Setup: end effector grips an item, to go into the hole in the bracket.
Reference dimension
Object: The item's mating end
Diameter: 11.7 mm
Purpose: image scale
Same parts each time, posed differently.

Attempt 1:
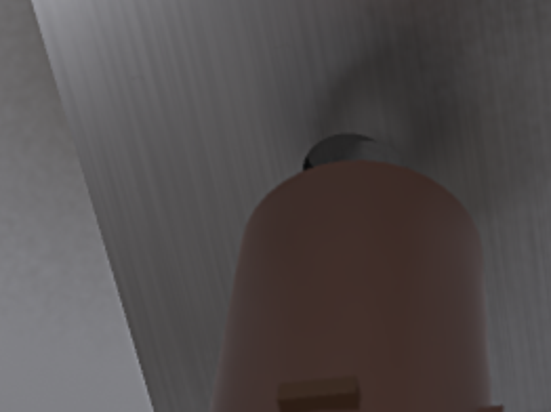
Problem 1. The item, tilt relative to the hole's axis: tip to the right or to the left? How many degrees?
0°
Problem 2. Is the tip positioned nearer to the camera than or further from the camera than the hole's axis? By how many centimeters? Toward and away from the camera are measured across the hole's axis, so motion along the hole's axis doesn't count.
Nearer, 0.03 cm
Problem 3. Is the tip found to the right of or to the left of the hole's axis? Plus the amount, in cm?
Right, 0.26 cm
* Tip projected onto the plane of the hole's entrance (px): [367, 172]
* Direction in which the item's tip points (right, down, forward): [0.00, -0.47, 0.88]
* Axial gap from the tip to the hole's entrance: 0.02 cm

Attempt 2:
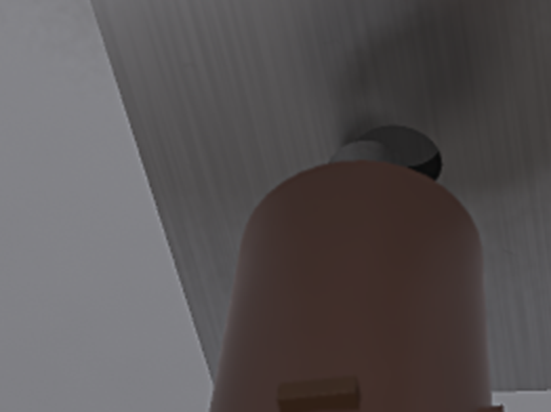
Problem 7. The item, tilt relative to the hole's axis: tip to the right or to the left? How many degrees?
Left, 4°
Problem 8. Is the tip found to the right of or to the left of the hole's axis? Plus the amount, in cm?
Left, 0.39 cm
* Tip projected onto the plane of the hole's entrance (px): [369, 159]
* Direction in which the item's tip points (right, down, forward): [0.00, -0.47, 0.88]
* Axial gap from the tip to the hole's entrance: 0.31 cm

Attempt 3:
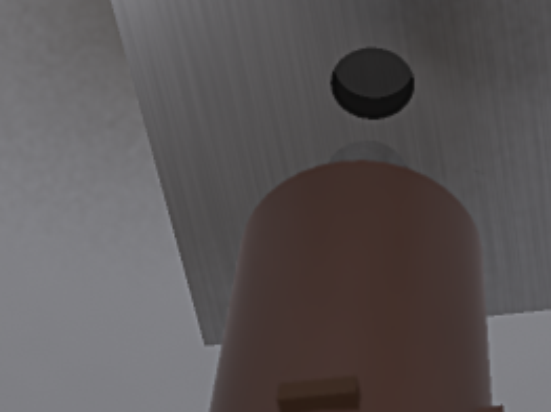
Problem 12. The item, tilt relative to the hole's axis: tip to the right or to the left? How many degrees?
0°
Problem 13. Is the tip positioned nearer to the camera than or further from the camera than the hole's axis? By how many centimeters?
Nearer, 0.02 cm
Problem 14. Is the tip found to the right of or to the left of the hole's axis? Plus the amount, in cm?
0.00 cm
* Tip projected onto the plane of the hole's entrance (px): [372, 83]
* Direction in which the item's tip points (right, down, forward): [0.00, -0.47, 0.88]
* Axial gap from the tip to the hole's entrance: 2.50 cm

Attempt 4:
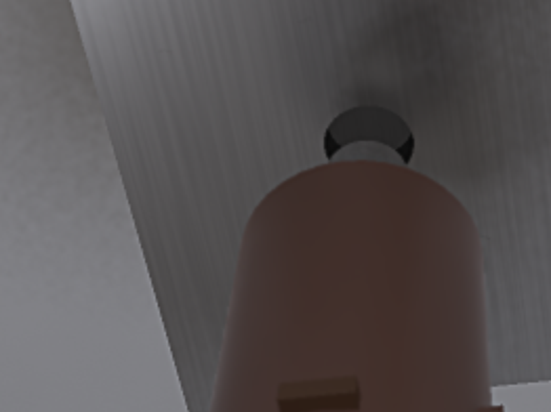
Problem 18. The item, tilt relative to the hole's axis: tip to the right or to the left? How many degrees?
0°
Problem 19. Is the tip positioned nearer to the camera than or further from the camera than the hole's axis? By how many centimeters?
0.00 cm
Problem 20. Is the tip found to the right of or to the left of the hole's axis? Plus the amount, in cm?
0.00 cm
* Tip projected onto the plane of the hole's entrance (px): [368, 144]
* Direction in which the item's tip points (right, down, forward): [0.00, -0.47, 0.88]
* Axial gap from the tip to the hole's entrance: 0.75 cm
